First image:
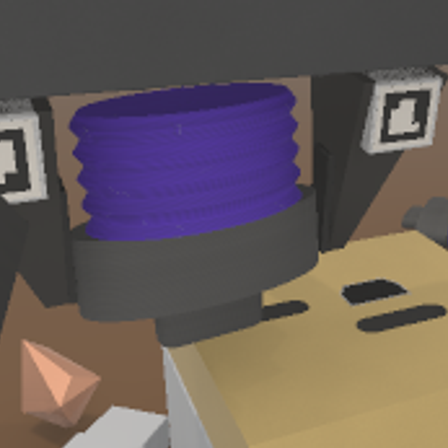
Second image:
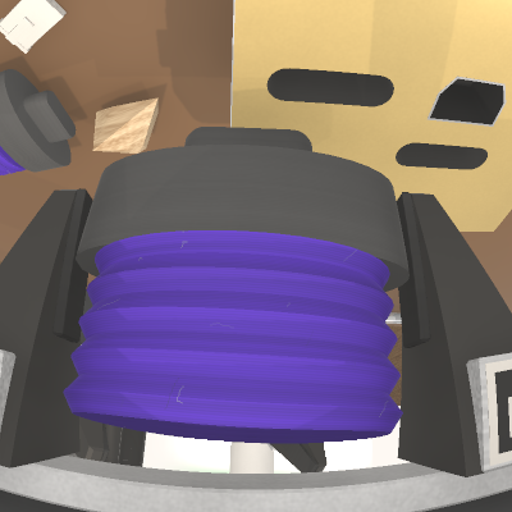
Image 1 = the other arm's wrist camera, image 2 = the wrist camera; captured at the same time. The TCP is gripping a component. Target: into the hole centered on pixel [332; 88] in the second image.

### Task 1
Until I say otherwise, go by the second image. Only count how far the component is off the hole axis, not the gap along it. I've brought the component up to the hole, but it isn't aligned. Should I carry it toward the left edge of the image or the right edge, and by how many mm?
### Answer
The right edge, 18 mm
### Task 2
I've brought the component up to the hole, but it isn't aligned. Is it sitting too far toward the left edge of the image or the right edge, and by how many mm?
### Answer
The left edge, 18 mm
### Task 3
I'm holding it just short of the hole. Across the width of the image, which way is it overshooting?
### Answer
To the left.
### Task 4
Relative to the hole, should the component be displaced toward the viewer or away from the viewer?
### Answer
Toward the viewer
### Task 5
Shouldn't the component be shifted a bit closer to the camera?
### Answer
Yes
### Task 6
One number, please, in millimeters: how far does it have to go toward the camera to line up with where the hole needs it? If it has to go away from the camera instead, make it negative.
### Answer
+8 mm
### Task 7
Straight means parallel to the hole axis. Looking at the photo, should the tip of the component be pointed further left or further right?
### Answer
It should be pointed further left.
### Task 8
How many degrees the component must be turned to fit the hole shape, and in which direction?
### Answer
2° clockwise
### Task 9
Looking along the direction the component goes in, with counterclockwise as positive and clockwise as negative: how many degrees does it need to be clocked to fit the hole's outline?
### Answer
-2°
